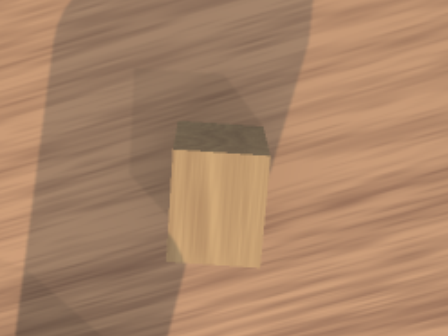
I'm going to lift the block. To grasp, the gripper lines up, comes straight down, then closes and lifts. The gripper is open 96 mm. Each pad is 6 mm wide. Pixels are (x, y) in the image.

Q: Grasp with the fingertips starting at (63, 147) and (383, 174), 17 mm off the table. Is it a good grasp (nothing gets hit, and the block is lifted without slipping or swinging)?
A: Yes
